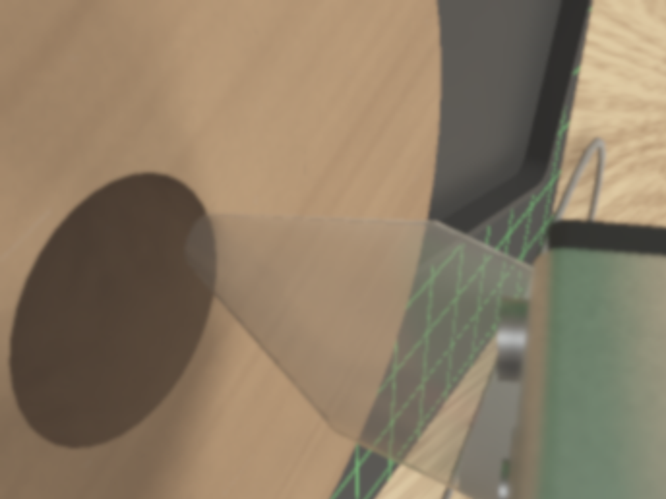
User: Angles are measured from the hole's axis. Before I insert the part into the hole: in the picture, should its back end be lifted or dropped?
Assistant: Lifted

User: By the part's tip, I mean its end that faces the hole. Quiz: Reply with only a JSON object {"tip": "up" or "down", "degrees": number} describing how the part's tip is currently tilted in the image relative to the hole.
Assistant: {"tip": "up", "degrees": 4}

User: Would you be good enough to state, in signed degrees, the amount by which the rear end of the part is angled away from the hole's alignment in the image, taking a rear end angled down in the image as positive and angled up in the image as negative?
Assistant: +4°

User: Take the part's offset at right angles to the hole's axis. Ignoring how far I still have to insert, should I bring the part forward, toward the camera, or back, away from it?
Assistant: I should bring it forward.

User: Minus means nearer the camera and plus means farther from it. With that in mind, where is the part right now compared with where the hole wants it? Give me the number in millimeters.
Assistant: +6.3 mm

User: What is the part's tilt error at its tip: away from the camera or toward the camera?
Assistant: The tip is off by 3° toward the camera.

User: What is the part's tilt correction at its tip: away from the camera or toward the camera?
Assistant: The tip needs 3° away from the camera.

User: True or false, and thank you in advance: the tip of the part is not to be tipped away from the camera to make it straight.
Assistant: False

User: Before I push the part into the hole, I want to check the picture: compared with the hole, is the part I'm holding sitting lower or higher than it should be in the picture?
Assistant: higher

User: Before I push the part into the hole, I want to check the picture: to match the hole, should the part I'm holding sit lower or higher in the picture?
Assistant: lower
